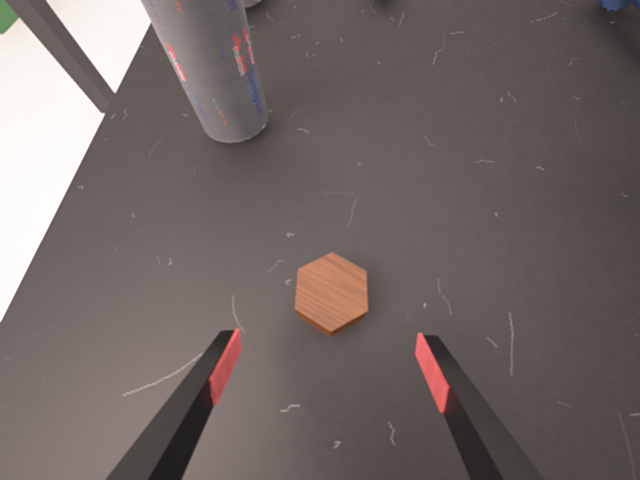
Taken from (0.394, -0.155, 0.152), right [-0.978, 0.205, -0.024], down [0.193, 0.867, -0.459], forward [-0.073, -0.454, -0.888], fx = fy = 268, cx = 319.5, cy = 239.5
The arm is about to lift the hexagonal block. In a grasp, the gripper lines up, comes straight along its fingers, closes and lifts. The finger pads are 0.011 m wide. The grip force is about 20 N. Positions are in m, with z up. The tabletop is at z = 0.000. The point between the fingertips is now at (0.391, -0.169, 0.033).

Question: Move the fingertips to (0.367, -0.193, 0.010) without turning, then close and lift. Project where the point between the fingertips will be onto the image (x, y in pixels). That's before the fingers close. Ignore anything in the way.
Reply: (361, 290)

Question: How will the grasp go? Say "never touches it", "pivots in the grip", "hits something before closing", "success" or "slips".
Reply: success

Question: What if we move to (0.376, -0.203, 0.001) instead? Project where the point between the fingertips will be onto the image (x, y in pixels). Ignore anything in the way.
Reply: (339, 280)

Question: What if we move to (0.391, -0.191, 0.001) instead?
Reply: (318, 306)
